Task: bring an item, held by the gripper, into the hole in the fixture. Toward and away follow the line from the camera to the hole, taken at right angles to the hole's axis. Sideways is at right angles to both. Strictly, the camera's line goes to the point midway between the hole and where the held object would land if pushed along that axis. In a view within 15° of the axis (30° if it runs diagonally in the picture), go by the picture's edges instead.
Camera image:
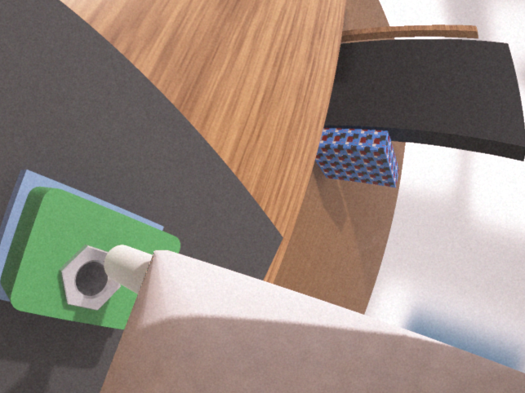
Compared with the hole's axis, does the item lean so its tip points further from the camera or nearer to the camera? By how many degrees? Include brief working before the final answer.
Tip at (120, 263)
10 mm back along its center line: (132, 268)
If it were straight, that would be at (133, 269)
The difference has a component of 1.0 px nearer to the camera
At about 2.06 px/mm, that's 1.0 / 2.06 = 0.5 mm
Its rear end leans asin(0.5 / 10) = 3° that way, so its tip points further from the camera
Final answer: Further, 3°

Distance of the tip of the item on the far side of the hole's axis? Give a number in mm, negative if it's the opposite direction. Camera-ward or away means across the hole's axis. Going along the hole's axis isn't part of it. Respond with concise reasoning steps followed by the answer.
Tip at (120, 263), hole at (93, 279)
Gap along the axis ≈ 7.7 mm
Pushed straight in, it lands at (111, 258)
Its miss has a component of 5.9 px further from the camera
Scale that way ≈ 1.97 px/mm
Offset = 5.9 / 1.97 = 3.0 mm
Final answer: 3.0
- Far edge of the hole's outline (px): (106, 286)
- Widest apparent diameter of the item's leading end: 36 px
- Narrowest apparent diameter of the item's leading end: 31 px
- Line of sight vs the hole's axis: 31°
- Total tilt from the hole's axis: 3°
